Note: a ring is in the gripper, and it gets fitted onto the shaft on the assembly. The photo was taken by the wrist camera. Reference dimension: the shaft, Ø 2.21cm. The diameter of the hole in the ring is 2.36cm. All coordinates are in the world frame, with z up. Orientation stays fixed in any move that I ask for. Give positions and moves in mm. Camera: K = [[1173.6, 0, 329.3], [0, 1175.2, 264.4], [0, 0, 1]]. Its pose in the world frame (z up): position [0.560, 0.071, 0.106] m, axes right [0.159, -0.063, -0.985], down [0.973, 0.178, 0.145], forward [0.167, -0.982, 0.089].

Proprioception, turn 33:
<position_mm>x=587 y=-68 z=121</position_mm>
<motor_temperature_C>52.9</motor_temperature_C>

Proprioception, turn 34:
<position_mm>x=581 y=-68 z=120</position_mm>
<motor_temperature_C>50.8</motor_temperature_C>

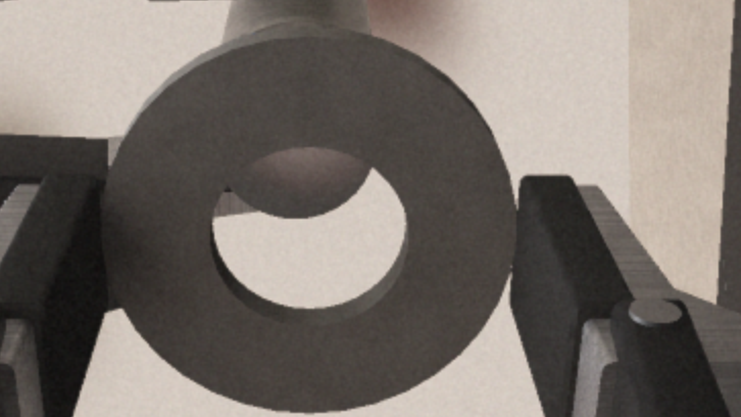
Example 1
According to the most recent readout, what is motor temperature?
50.8 C
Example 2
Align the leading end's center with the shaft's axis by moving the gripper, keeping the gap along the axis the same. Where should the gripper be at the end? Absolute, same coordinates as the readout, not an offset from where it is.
x=578 y=-67 z=121
